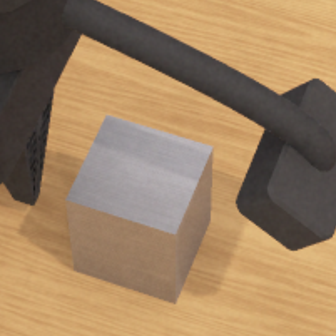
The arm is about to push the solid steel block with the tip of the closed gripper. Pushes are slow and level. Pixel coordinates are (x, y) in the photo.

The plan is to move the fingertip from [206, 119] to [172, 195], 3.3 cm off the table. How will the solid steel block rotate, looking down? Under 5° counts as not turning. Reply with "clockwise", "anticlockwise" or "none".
clockwise
